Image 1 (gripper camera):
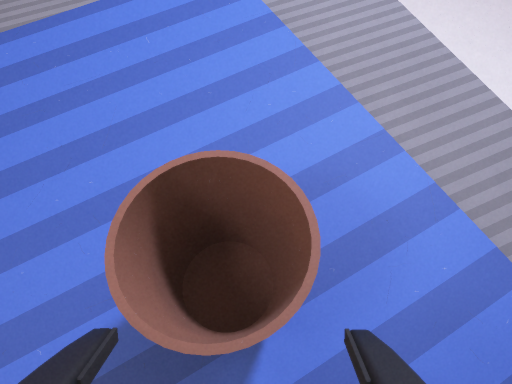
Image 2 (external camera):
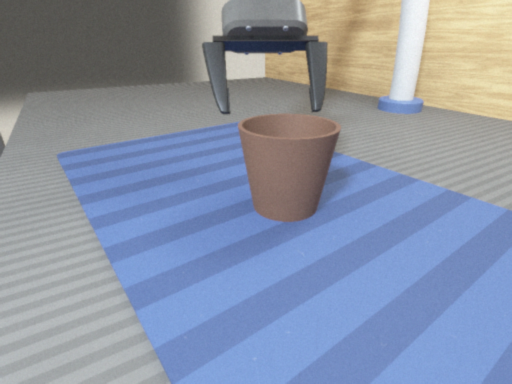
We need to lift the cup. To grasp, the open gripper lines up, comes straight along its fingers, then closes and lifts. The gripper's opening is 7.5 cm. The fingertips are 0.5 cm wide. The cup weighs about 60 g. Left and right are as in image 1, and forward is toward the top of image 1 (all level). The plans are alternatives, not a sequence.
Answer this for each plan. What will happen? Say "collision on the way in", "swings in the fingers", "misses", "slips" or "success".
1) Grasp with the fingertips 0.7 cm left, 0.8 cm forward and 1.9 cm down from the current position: slips
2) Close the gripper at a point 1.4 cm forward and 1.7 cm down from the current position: collision on the way in
